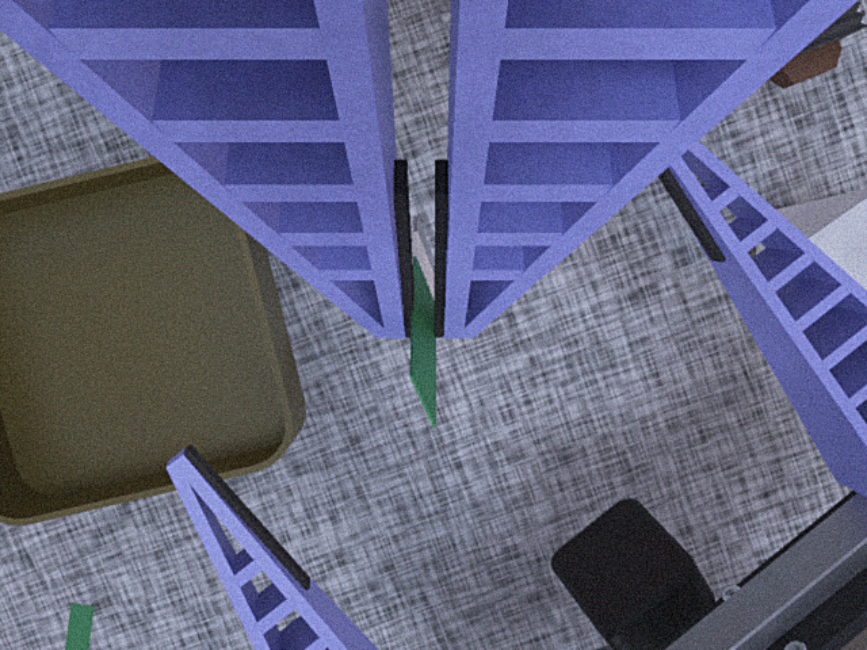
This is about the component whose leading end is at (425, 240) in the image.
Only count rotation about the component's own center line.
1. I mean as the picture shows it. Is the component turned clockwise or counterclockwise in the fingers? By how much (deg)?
counterclockwise, 18 degrees
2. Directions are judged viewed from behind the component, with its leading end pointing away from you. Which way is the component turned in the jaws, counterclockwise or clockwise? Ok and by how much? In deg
counterclockwise, 18 degrees
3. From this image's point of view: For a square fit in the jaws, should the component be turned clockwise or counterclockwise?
clockwise
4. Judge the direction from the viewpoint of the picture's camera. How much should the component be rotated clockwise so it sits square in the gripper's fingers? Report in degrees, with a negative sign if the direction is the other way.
+18
